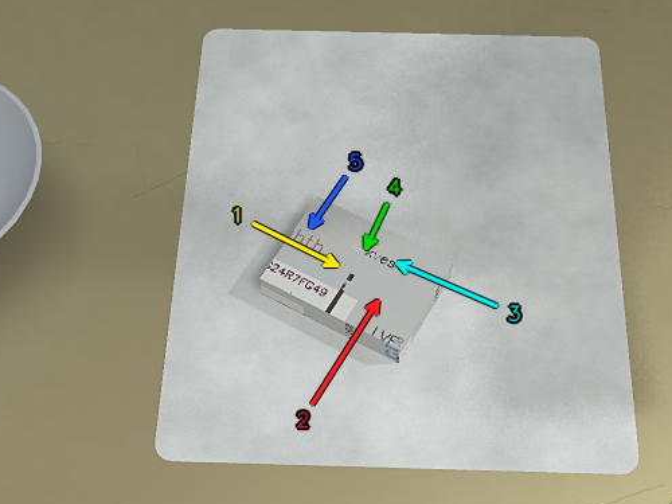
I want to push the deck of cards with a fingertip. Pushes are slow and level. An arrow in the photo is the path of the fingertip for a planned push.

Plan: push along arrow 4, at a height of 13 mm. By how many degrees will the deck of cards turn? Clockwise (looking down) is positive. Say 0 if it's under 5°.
0
